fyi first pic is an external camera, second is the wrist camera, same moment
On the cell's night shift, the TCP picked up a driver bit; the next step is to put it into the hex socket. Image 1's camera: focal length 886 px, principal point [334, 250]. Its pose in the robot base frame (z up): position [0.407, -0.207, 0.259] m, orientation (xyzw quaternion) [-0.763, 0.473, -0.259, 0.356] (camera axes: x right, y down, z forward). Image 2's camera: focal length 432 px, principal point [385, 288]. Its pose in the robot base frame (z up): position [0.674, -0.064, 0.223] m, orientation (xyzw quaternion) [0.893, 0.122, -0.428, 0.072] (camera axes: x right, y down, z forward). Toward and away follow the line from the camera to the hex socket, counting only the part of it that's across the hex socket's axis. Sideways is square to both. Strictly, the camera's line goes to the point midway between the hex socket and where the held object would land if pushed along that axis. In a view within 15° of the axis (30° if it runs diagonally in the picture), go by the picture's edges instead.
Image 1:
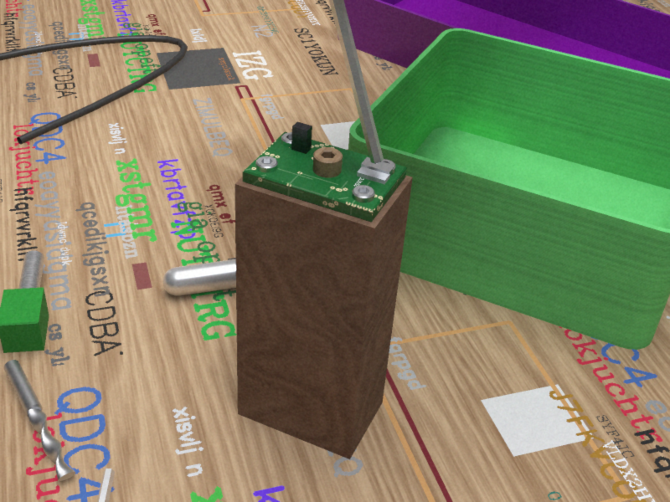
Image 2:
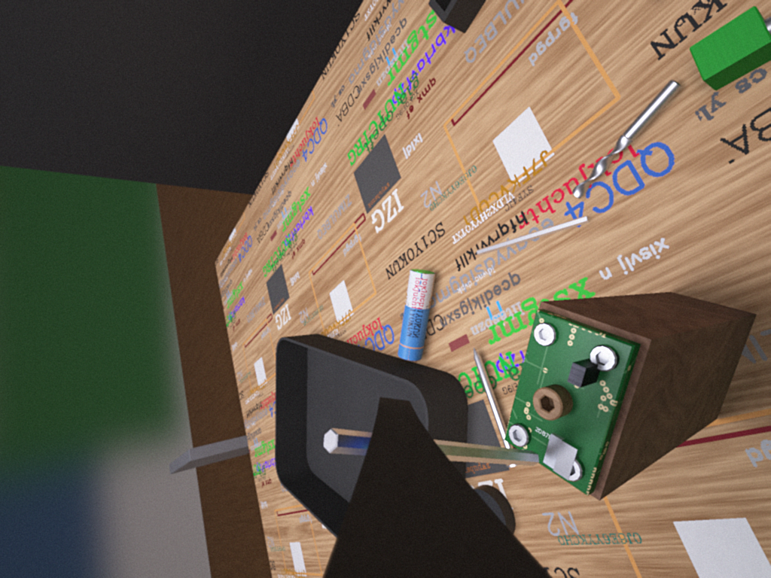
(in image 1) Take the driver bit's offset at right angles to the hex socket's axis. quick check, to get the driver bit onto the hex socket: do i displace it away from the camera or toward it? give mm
away from the camera, 4.6 mm

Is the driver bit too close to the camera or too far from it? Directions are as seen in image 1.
Too close

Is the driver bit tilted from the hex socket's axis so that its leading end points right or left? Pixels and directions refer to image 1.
Right

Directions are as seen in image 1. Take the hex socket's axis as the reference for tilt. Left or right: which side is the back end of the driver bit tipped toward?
Left

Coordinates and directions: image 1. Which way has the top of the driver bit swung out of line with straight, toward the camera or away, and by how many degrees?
Away from the camera, 7°

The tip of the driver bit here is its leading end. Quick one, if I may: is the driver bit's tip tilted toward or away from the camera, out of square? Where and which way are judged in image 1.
Toward

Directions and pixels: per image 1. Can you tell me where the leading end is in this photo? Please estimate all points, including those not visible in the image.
[377, 161]

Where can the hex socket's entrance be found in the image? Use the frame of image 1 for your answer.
[328, 154]

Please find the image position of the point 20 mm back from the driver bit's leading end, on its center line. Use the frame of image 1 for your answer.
[361, 100]

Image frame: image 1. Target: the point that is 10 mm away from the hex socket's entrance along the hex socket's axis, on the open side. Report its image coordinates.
[329, 125]

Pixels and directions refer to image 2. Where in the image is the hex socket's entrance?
[546, 404]

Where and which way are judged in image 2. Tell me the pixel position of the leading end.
[533, 458]

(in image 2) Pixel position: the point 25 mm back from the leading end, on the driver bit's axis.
[485, 454]

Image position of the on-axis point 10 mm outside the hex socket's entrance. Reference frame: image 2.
[525, 411]

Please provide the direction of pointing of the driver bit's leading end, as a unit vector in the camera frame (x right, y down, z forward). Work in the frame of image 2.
[0.69, 0.30, 0.66]

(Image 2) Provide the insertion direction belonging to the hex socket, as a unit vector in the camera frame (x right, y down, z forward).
[0.78, -0.02, 0.62]

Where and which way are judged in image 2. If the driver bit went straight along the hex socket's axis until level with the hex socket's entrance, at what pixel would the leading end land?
[536, 456]

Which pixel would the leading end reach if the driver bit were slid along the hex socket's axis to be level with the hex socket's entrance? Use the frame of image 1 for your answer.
[376, 166]

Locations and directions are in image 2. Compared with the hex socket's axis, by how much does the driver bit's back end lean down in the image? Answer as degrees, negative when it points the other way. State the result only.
-13
